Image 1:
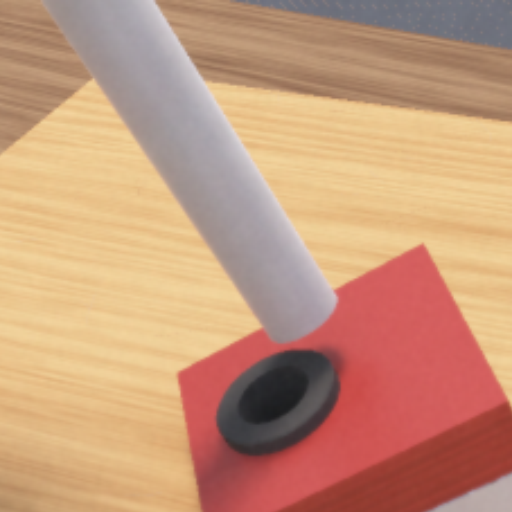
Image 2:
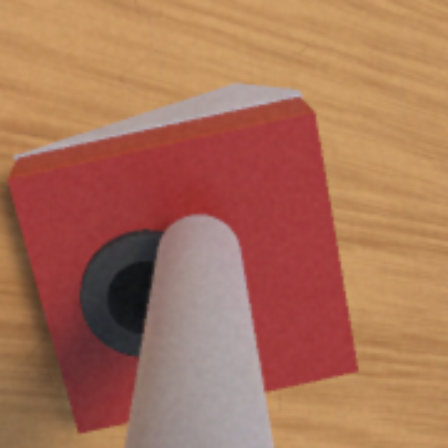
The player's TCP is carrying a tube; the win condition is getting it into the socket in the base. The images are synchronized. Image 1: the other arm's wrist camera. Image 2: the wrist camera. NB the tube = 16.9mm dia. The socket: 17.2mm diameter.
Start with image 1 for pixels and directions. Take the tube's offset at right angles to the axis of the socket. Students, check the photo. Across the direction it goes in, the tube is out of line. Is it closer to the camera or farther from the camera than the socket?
Farther

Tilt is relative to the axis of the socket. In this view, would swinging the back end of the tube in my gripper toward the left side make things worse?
Yes

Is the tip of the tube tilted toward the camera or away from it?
toward

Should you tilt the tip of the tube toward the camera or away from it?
away

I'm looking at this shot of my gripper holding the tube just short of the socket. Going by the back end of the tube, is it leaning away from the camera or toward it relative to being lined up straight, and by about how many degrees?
Away from the camera, 6.7°

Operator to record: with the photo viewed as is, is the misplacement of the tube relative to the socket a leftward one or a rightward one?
Rightward
